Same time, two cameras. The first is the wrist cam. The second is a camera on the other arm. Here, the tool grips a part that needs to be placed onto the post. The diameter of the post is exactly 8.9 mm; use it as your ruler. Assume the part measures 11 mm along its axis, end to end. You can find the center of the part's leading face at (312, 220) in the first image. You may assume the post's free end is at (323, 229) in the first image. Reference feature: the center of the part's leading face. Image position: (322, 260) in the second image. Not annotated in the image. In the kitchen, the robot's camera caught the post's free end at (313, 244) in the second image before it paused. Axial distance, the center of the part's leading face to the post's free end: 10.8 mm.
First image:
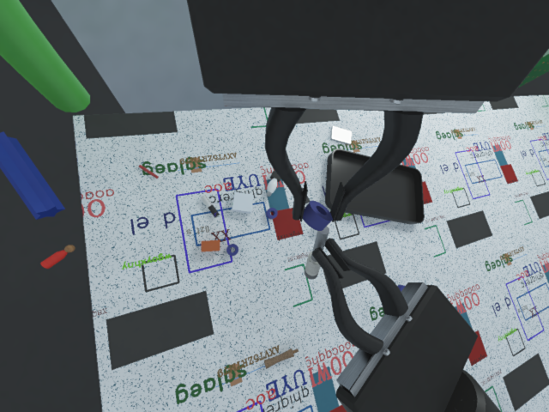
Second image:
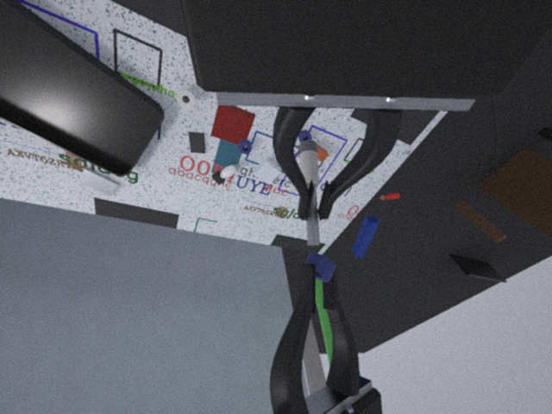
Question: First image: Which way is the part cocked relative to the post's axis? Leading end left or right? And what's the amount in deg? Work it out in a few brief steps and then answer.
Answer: Leading end at (312, 220)
10 mm back along its center line: (320, 211)
If it were straight, that would be at (313, 212)
The difference has a component of 6.0 px right
At about 1.4 px/mm, that's 6.0 / 1.4 = 4.3 mm
Its rear end leans asin(4.3 / 10) = 25° that way, so its leading end points left
Answer: 25° left

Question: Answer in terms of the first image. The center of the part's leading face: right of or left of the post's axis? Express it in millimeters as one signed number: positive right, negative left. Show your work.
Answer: Leading end at (312, 220), post at (323, 229)
Gap along the axis ≈ 10.8 mm
Pushed straight on, it lands at (310, 228)
Its miss has a component of 13.1 px left
Scale that way ≈ 1.29 px/mm
Offset = 13.1 / 1.29 = 10.2 mm
Answer: -10.2
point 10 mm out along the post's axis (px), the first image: (326, 222)
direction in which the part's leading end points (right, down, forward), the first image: [-0.52, 0.71, 0.48]
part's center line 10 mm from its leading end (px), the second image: (316, 272)
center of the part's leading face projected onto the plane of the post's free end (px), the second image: (321, 246)
